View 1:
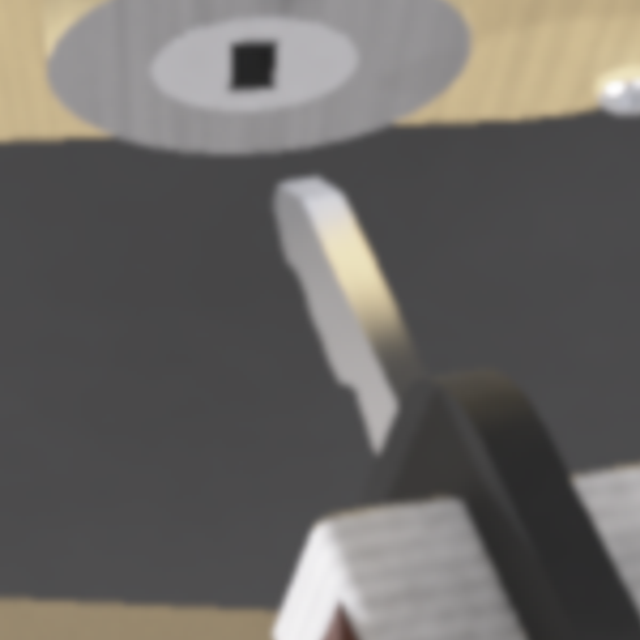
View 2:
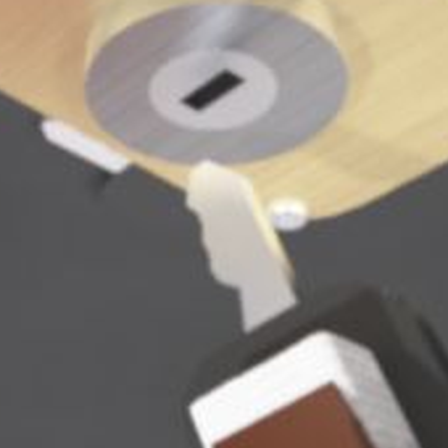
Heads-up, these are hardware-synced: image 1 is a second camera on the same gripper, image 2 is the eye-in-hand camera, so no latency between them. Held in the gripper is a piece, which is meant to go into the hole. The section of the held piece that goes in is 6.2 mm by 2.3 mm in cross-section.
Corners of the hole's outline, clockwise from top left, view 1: [230, 41], [278, 38], [274, 89], [228, 91]
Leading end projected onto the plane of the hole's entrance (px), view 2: [203, 116]
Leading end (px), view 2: [205, 169]
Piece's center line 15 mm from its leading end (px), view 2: [262, 296]
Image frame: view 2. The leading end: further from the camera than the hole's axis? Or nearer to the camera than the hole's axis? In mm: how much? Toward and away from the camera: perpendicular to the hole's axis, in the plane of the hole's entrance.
3.9 mm further
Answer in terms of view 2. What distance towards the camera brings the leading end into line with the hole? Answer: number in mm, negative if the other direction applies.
+3.9
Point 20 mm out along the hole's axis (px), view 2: [216, 256]
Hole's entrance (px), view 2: [212, 90]
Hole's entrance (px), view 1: [253, 65]
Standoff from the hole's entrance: 7.0 mm
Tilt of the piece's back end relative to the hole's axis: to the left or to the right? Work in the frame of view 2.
Right
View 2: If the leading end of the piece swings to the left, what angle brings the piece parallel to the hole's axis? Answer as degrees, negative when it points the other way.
-18.5
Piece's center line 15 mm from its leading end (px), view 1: [388, 394]
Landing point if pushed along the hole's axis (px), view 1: [286, 89]
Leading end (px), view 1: [295, 189]
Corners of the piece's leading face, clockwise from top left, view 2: [190, 171], [205, 160], [219, 168], [204, 178]
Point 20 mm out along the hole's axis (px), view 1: [275, 372]
